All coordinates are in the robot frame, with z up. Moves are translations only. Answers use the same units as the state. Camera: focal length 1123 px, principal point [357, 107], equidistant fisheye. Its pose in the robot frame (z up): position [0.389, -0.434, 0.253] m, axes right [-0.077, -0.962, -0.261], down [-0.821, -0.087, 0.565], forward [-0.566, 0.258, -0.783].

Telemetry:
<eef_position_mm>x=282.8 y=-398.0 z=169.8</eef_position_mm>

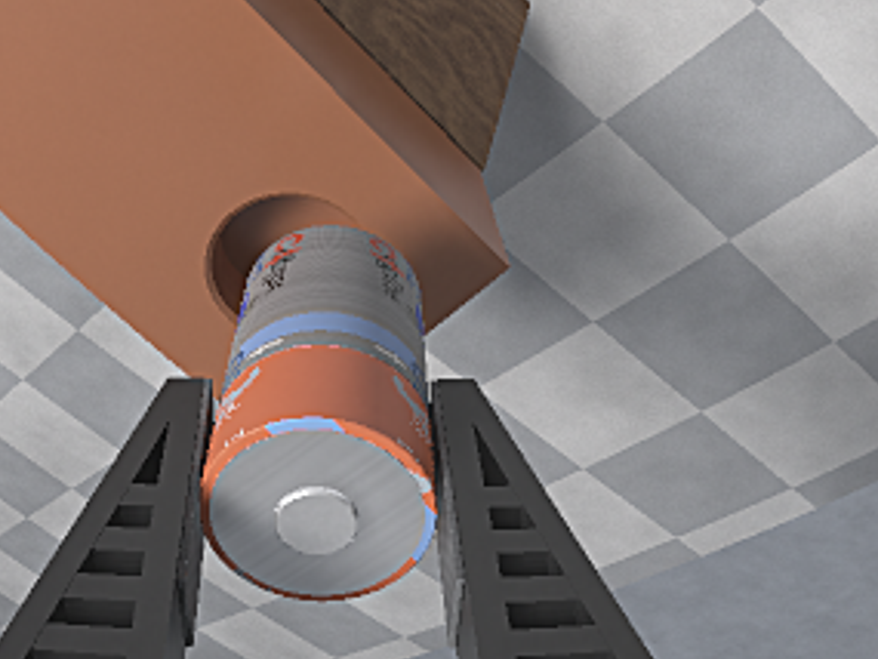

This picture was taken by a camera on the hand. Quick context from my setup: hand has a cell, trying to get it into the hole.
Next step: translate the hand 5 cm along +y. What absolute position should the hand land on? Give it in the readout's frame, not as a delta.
x=282.8 y=-348.0 z=169.8

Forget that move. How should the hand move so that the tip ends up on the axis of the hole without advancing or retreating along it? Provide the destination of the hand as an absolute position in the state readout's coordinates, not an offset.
x=275.0 y=-391.0 z=174.1
